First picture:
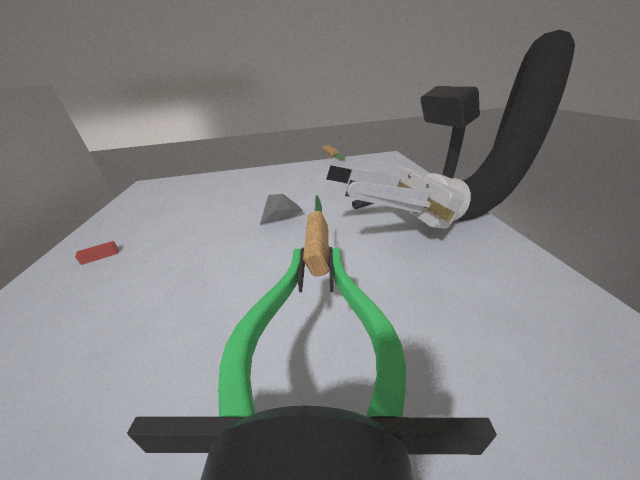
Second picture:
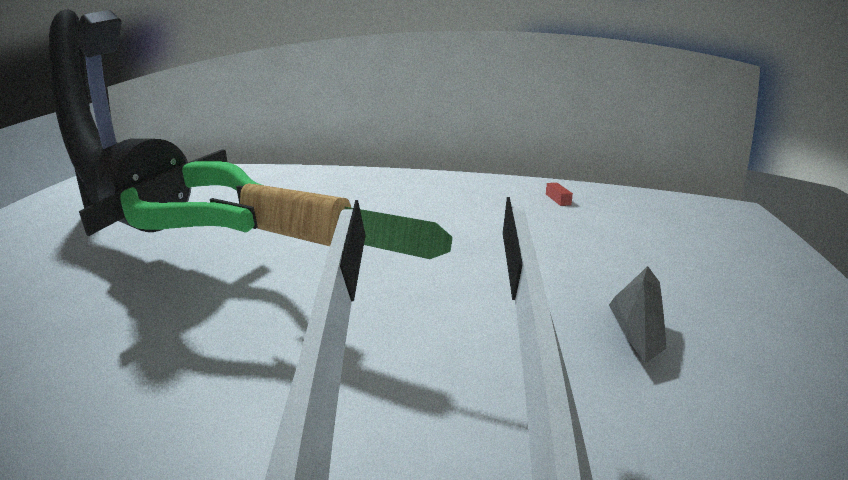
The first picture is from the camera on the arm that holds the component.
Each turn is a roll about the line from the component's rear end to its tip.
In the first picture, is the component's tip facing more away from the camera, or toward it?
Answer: away
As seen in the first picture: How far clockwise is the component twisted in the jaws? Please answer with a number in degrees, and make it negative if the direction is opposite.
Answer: -21
